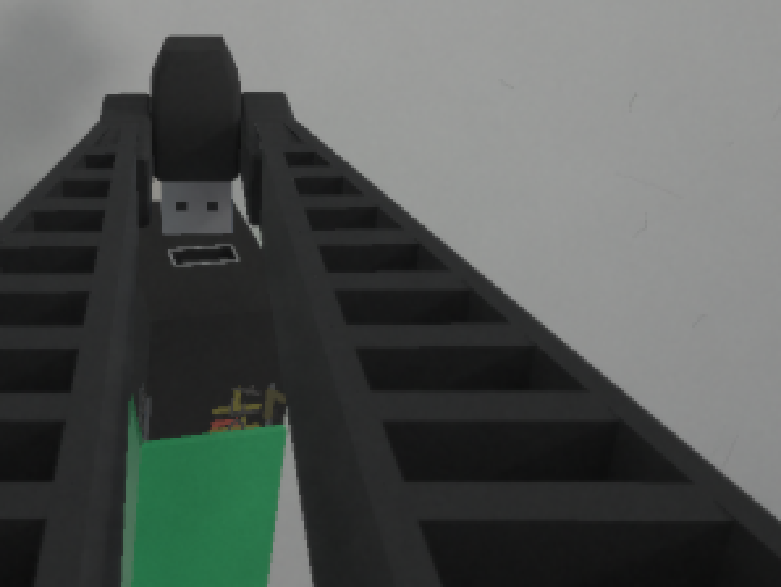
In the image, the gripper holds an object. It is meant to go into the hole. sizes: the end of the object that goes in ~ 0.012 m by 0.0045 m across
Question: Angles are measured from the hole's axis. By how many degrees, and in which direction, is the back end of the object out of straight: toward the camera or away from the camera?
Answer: 5°, toward the camera
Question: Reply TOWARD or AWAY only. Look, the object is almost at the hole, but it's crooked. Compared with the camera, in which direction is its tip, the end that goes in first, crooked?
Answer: AWAY
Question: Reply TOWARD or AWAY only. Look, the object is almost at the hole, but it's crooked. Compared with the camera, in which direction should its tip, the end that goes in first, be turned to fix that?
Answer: TOWARD
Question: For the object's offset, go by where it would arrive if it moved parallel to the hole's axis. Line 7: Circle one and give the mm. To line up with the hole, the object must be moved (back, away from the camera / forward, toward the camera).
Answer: Back, away from the camera, 10.4 mm
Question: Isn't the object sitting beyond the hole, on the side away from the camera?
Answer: No
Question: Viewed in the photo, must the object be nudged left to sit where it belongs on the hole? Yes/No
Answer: No
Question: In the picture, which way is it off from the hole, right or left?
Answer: left
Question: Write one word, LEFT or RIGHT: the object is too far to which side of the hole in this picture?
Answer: LEFT
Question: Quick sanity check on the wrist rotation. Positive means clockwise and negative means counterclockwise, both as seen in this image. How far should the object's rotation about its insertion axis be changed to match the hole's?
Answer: -13°
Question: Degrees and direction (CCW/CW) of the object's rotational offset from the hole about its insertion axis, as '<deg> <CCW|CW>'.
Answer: 13 CW
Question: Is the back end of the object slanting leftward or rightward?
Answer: It slants leftward.
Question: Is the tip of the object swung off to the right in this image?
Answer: Yes.
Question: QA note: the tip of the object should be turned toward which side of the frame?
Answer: Left
